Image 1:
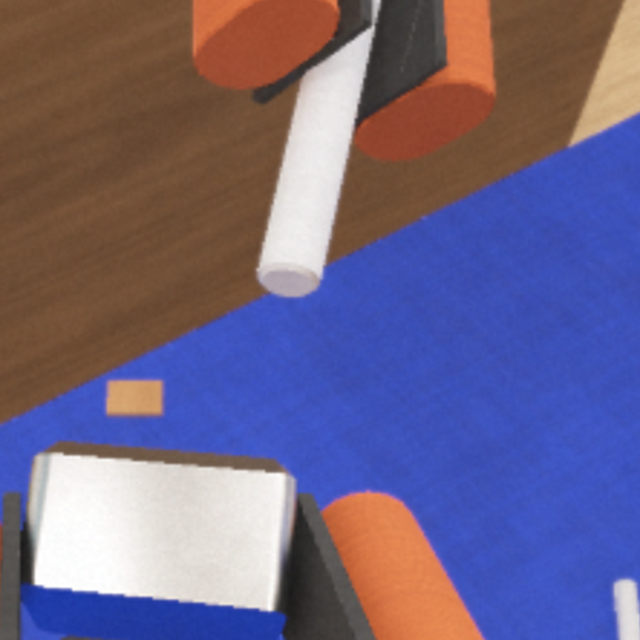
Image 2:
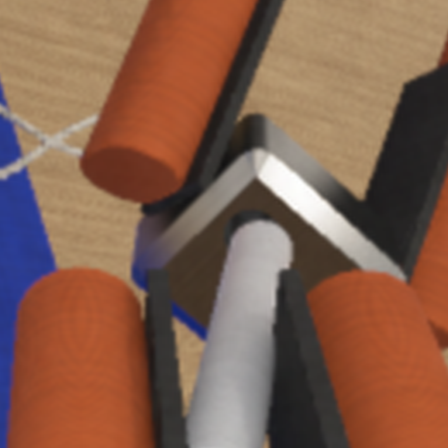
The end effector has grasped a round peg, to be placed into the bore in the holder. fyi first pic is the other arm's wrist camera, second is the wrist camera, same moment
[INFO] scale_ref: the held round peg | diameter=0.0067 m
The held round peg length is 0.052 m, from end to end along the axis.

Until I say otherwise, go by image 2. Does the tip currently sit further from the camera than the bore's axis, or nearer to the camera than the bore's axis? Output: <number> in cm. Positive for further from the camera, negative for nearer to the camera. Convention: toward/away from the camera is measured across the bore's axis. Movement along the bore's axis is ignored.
-0.71
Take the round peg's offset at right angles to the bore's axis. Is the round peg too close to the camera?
Yes.
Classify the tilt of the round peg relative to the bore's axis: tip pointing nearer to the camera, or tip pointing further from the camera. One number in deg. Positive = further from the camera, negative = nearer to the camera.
3.7
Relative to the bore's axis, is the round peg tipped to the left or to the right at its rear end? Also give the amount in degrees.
Left, 5.2 deg
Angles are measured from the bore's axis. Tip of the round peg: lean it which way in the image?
Left
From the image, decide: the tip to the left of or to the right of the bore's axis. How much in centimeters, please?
Right, 0.10 cm
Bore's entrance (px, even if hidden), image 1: [224, 473]
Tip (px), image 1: [287, 283]
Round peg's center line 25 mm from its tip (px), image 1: [330, 88]
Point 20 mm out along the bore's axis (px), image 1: [242, 307]
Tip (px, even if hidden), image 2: [261, 248]
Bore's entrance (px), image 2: [251, 234]
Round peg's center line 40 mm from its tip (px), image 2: [227, 415]
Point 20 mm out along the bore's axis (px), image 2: [254, 306]
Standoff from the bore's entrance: 2.02 cm
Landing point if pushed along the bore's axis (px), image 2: [257, 180]
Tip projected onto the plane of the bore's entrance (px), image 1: [270, 459]
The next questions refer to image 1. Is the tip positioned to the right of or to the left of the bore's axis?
Right
